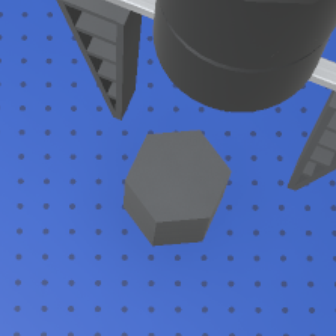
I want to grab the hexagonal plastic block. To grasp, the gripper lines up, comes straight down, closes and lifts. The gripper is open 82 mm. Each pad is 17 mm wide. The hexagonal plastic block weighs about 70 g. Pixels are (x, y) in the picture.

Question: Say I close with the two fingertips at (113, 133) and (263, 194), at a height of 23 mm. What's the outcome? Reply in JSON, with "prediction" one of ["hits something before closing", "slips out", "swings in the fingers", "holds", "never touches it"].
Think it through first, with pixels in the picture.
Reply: Way in: clear.
The fingers overlap it by 21 mm from their tips.
Width at the pads: 44 mm
Once gripped, the pads press on it head-on.
Weight: about 70 g
Center of mass: (175, 189), 15 mm horizontally from the middle of where it's gripped
The pads can hold that.
Answer: {"prediction": "holds"}
